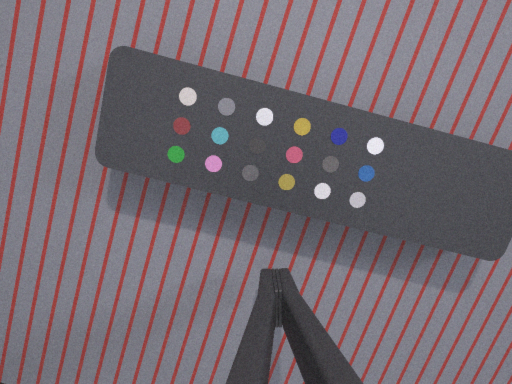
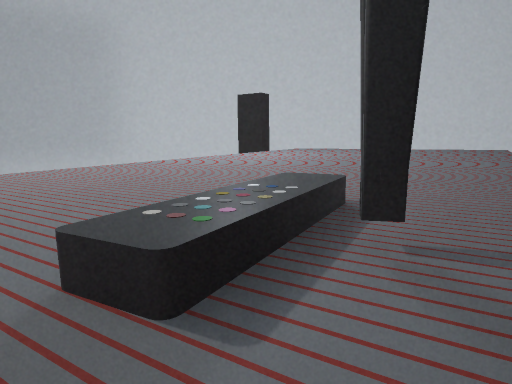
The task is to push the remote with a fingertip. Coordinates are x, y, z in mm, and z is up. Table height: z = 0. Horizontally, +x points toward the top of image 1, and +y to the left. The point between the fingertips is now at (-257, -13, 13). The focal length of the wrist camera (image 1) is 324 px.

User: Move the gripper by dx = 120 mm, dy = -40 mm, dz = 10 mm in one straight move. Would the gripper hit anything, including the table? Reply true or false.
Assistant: true
